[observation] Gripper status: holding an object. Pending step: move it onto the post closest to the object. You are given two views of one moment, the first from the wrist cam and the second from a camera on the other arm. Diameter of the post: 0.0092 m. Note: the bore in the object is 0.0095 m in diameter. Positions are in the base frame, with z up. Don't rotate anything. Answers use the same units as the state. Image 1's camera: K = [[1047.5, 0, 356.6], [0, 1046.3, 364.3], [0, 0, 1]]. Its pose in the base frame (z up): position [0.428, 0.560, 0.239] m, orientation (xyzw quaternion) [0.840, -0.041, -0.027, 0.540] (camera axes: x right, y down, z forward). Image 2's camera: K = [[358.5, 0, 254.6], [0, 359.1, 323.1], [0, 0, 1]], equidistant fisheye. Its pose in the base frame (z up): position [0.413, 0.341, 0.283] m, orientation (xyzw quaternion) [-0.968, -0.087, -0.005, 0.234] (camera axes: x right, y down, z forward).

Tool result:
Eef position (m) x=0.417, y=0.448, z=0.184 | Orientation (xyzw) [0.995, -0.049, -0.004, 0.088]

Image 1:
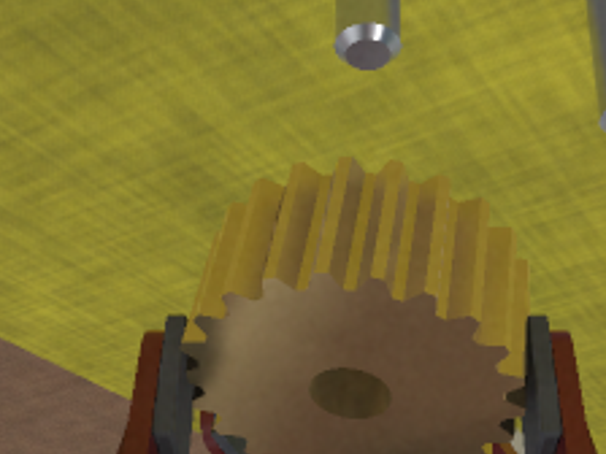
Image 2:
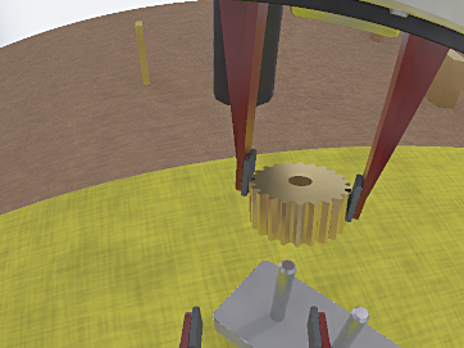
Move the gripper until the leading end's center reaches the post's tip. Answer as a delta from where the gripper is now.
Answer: x=0.000, y=0.002, z=-0.034
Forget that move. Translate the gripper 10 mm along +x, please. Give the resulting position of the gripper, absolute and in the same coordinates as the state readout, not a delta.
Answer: x=0.427, y=0.448, z=0.184
